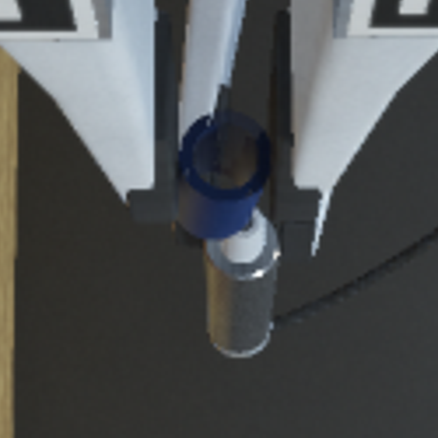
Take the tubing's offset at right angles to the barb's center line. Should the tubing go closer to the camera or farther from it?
Farther

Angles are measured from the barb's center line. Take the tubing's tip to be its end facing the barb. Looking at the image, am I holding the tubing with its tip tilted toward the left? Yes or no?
Yes

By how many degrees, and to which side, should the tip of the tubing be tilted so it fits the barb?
4.3° to the right

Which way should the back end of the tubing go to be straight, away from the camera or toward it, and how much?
Away from the camera, 7.6 degrees.

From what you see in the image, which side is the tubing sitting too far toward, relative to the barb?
The left
